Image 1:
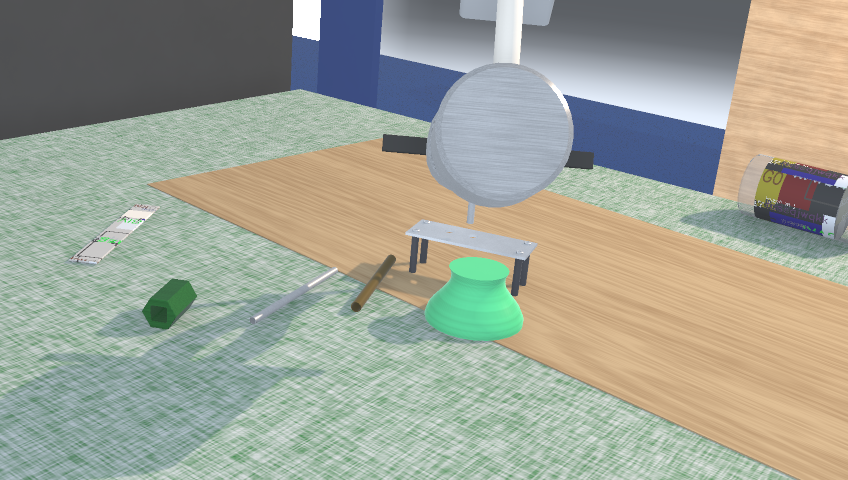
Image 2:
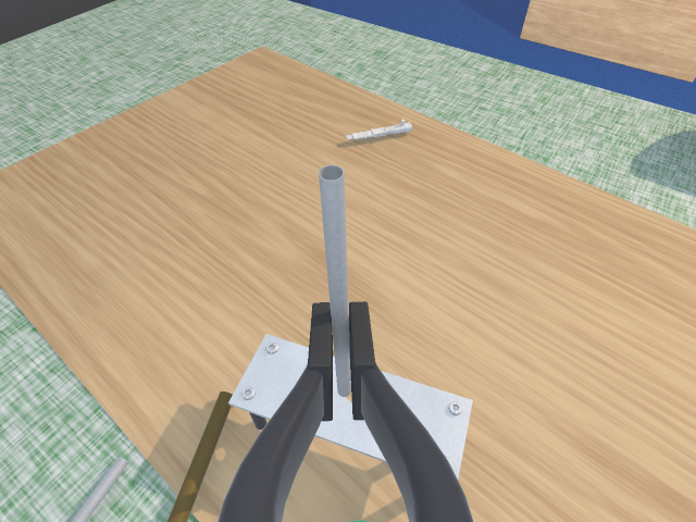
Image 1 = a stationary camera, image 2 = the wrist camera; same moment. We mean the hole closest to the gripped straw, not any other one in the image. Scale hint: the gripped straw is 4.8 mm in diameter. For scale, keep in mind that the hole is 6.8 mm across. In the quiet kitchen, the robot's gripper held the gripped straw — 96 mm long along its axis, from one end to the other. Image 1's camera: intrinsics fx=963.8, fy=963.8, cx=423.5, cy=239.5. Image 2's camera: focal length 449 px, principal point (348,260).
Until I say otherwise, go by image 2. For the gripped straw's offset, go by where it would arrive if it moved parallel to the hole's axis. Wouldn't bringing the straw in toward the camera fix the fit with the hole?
No
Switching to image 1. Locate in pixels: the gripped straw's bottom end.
(470,222)
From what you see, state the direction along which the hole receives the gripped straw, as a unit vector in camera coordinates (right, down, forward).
[-0.08, 0.93, 0.35]
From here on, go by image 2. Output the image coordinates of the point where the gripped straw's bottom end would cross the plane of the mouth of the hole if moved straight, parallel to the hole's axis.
(344,402)
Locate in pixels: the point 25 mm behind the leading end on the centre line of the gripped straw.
(342,356)
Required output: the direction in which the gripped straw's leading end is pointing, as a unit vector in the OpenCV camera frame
[0.02, 0.64, 0.76]
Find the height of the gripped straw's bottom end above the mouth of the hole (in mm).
10.8
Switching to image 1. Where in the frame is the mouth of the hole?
(473,236)
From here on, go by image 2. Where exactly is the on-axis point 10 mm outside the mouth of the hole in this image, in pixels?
(354,381)
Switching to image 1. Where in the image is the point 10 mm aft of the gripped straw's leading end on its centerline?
(471,208)
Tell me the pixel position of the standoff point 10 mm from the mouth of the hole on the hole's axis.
(474,222)
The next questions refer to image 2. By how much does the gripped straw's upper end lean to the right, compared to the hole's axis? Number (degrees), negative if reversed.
-1
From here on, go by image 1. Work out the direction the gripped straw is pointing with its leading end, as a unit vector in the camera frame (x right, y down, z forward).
[-0.07, 0.93, 0.35]
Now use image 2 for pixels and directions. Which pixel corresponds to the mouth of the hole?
(353,393)
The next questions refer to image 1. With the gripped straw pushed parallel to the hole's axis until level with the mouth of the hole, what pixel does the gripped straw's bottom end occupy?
(468,237)
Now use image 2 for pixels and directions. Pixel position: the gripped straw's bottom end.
(344,390)
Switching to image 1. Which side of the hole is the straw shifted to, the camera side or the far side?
The camera side, 3.9 mm.
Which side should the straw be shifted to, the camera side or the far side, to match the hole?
The far side, 3.9 mm.
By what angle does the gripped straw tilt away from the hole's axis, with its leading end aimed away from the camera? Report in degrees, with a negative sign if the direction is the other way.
0
